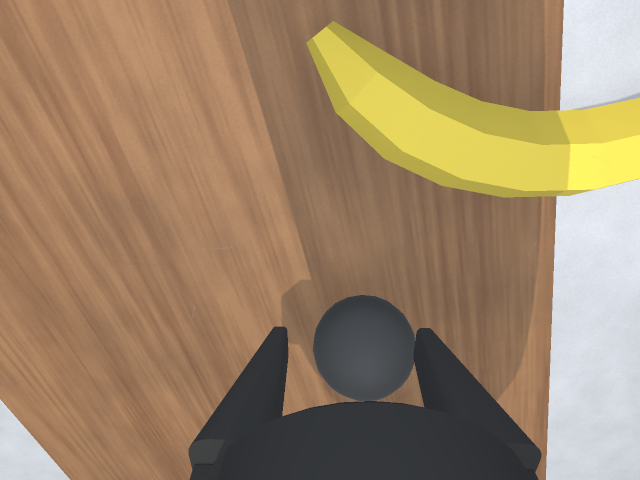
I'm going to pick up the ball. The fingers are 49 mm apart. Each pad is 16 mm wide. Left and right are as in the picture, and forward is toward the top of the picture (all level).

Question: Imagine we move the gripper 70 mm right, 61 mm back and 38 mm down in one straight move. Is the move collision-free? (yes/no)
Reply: no
